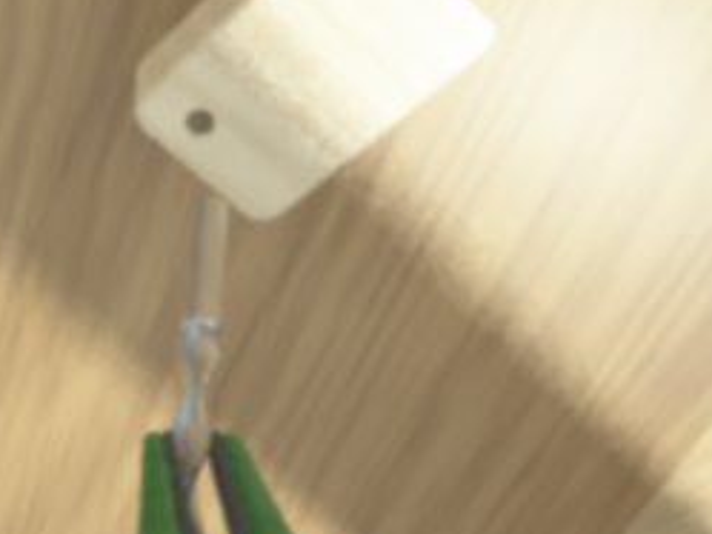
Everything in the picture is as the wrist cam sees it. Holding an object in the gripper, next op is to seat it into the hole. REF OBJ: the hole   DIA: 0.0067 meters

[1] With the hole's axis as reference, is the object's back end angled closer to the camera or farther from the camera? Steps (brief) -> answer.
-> Leading end at (211, 205)
50 mm back along its center line: (190, 460)
If it were straight, that would be at (234, 410)
The difference has a component of 57.7 px farther from the camera
At about 5.63 px/mm, that's 57.7 / 5.63 = 10.2 mm
Its back end leans asin(10.2 / 50) = 12° that way, so its leading end points closer to the camera
So: farther
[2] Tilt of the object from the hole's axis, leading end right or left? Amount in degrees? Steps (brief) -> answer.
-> Leading end at (211, 205)
50 mm back along its center line: (190, 460)
If it were straight, that would be at (234, 410)
The difference has a component of 51.2 px left
At about 7.7 px/mm, that's 51.2 / 7.7 = 6.6 mm
Its back end leans asin(6.6 / 50) = 8° that way, so its leading end points right
So: 8° right
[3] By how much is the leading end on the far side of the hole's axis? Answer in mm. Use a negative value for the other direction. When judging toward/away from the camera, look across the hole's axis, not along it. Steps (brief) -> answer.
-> Leading end at (211, 205), hole at (200, 123)
Gap along the axis ≈ 41.1 mm
Pushed straight in, it lands at (201, 107)
Its miss has a component of 15.0 px closer to the camera
Scale that way ≈ 4.03 px/mm
Offset = 15.0 / 4.03 = 3.7 mm
So: -3.7
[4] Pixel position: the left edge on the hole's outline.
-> (185, 124)
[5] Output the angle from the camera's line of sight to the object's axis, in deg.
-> 44
